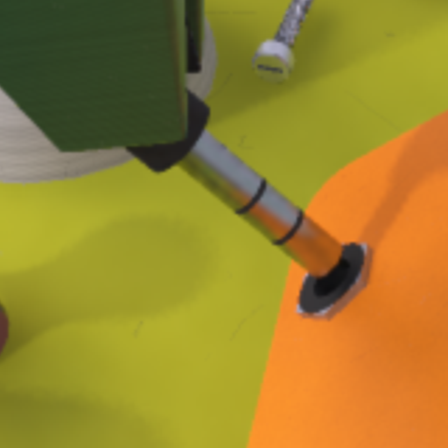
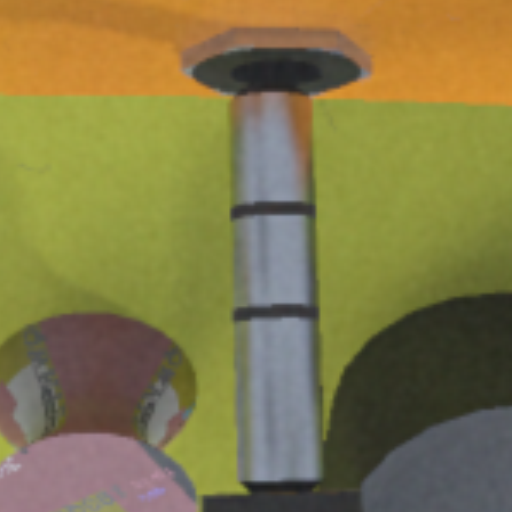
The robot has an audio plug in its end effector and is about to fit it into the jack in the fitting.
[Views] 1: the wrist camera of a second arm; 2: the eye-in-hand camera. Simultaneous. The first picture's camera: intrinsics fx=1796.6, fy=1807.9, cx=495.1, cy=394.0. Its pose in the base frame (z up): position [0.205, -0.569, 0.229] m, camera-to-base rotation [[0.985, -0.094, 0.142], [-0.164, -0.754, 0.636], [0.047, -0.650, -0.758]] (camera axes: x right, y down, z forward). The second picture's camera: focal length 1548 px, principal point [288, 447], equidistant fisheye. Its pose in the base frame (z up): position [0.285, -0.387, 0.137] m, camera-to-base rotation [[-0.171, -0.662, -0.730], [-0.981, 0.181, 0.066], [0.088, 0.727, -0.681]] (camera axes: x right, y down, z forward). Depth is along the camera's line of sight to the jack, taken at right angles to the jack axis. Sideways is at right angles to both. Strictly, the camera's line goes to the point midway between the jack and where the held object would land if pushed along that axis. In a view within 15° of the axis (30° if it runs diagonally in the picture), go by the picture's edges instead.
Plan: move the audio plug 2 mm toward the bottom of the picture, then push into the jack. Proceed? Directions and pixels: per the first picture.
No. Swing the audio plug's rear end 3 degrees toward the top of the picture, pivoting on its leading end. Then make that move, and guide it straight in.
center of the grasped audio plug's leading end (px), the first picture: [331, 263]
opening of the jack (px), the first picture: [331, 277]
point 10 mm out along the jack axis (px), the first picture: [285, 236]
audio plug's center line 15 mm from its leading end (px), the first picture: [258, 202]
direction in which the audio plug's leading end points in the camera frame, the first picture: [0.64, 0.53, 0.56]
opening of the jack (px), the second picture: [276, 72]
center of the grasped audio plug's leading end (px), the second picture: [269, 90]
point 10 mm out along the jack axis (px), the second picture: [278, 200]
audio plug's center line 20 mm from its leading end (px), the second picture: [277, 356]
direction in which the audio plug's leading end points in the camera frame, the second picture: [-0.03, -1.00, 0.01]
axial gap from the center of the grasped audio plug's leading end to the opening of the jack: 2 mm
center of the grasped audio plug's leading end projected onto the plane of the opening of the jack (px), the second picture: [269, 67]
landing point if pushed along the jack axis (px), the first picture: [339, 270]
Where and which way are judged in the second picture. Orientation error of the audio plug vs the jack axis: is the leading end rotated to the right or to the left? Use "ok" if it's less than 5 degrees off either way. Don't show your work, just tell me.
ok
